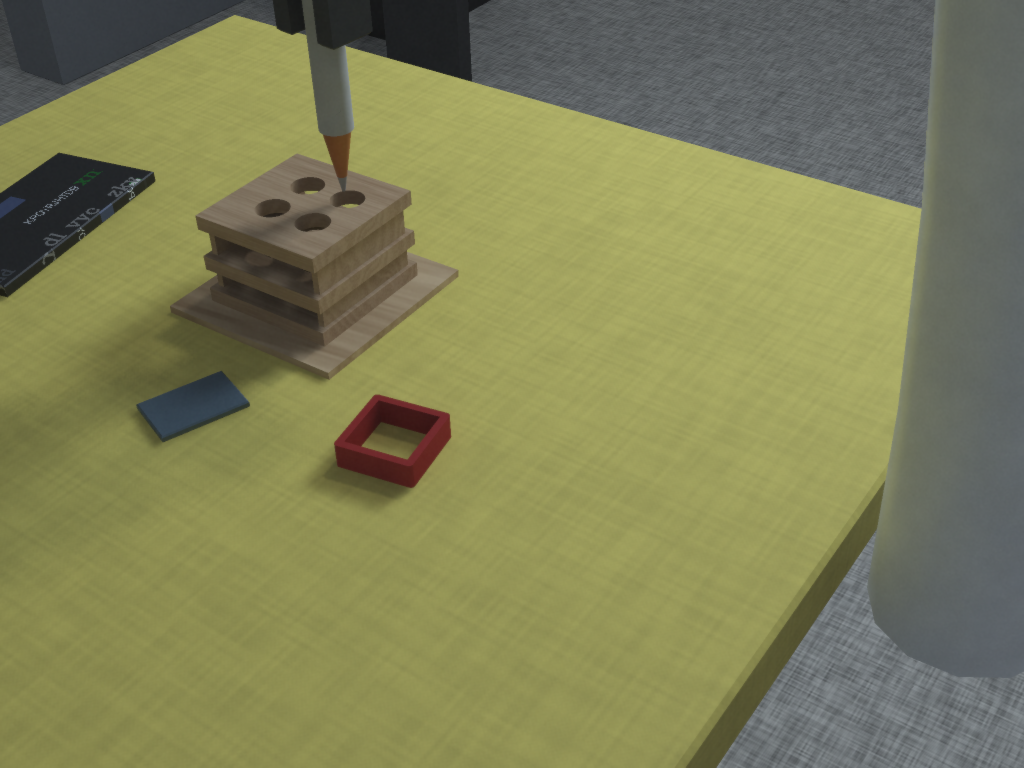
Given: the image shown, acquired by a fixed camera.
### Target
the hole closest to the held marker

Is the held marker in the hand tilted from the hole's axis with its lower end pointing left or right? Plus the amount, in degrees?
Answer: 0°

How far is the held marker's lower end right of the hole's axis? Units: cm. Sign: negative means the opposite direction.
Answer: -0.10

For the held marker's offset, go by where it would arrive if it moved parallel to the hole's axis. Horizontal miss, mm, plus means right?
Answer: -1.0 mm
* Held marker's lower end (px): [343, 190]
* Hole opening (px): [347, 199]
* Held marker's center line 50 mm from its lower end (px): [330, 77]
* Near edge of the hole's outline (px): [348, 208]
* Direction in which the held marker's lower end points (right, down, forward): [0.03, 0.79, 0.61]

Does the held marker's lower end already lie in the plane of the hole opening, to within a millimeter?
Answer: No
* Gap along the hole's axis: 0.43 cm
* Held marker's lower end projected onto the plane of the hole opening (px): [344, 199]
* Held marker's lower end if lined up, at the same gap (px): [346, 190]
